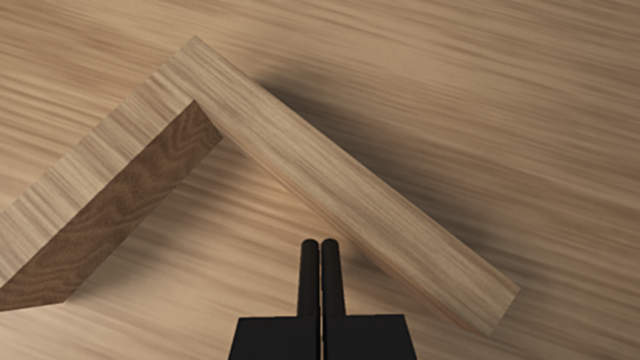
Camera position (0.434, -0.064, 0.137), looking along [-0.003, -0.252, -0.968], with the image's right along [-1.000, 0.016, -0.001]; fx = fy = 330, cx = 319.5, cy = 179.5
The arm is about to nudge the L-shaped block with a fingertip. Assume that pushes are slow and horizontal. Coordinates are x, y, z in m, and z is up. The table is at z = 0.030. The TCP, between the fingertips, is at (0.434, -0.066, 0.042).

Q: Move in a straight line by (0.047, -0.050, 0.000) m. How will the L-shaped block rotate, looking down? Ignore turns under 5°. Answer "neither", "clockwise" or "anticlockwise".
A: neither
